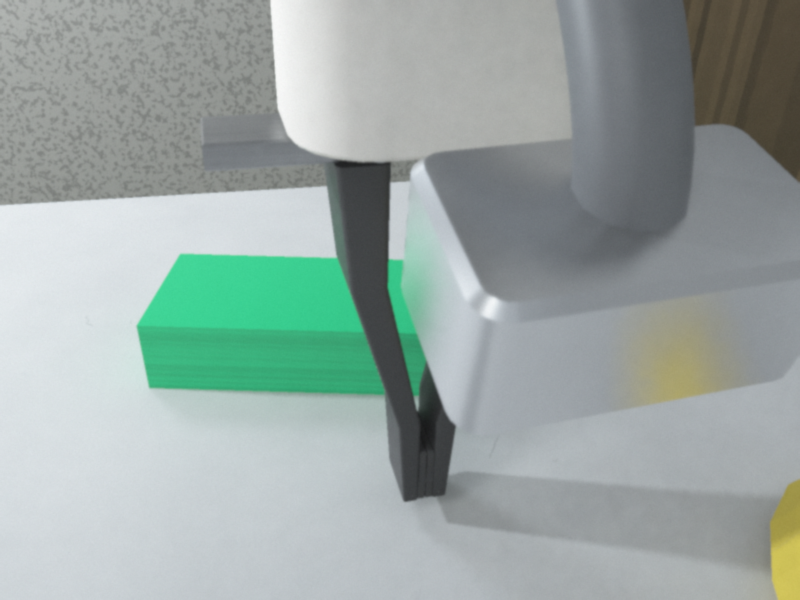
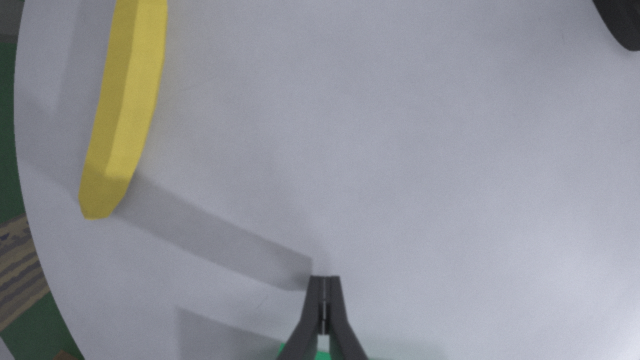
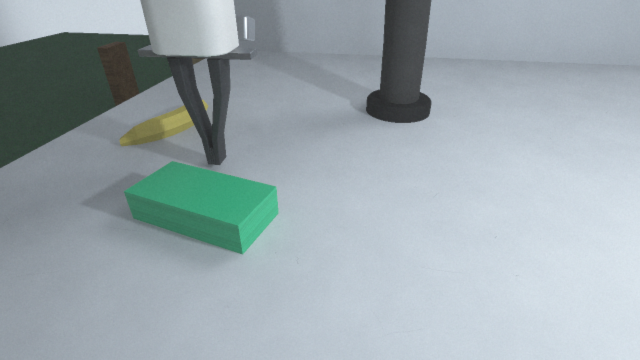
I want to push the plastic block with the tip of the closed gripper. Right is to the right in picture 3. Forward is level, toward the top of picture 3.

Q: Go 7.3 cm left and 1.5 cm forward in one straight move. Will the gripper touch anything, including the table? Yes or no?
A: No
